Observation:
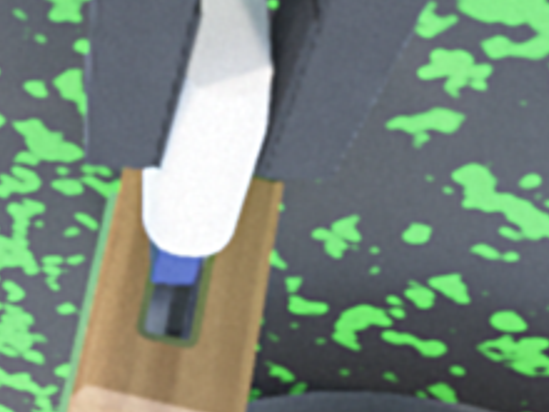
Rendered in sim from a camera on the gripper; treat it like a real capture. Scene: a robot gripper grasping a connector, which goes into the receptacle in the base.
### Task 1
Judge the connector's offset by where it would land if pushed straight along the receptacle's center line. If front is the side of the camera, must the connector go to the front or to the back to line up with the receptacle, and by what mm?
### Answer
To the back, 3 mm.
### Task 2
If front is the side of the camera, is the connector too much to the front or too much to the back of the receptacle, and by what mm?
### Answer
Too much to the front, 3 mm.
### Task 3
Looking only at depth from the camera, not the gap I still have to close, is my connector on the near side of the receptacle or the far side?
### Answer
It's on the near side.
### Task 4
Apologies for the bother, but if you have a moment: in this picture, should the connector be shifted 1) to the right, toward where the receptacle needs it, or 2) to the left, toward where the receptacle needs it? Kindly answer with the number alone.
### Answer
1
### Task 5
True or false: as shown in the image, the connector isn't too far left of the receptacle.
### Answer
False
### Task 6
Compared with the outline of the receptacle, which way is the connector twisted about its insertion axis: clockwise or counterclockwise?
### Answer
It's twisted counterclockwise.
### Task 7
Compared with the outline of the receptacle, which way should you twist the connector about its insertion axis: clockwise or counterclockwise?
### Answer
Twist it clockwise.
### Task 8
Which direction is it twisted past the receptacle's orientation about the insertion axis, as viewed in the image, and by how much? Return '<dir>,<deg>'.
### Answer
counterclockwise,11
